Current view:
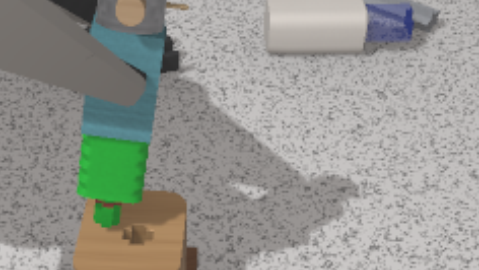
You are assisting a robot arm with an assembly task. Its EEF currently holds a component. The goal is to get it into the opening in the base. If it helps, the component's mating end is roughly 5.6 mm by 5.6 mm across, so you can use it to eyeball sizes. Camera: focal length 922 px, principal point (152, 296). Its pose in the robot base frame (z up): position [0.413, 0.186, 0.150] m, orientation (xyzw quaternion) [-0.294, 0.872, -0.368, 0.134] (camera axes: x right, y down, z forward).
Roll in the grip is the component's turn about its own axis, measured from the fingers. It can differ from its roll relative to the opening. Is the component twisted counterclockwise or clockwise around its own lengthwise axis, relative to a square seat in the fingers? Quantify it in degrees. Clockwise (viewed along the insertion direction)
Hard to tell from this view: somewhere between 4 degrees clockwise and 24 degrees counterclockwise. I'd look again from closer, or from another side.
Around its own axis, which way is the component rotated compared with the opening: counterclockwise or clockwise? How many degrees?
Unclear from this view: probably between 16 degrees clockwise and 13 degrees counterclockwise. A closer look or another angle would help.
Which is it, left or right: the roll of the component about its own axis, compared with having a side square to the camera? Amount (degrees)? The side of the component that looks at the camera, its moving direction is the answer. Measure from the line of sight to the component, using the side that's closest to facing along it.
Hard to tell from this view: probably between 21 degrees left and 7 degrees right. A closer look or another angle would help.
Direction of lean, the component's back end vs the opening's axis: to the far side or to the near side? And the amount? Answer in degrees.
far side, 10 degrees
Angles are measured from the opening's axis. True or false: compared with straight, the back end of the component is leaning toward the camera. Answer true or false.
false
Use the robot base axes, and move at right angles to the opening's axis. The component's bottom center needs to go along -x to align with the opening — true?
yes
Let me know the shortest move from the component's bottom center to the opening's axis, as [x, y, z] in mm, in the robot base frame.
[-7.0, -2.1, 0.0]
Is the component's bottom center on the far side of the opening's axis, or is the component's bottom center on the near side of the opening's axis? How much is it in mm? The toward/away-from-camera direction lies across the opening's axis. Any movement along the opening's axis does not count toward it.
far side, 3 mm
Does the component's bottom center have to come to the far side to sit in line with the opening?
no
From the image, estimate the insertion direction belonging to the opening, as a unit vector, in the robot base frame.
[0.00, 0.00, -1.00]
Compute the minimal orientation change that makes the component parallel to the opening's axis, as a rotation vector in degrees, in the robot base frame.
[-13, 0, 0]
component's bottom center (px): (106, 222)
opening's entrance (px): (138, 234)
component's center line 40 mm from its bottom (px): (127, 39)
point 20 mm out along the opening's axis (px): (135, 157)
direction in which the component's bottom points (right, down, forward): [-0.13, 0.83, 0.55]
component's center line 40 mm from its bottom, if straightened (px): (95, 53)
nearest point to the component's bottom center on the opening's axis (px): (138, 229)
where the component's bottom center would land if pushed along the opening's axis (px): (106, 226)
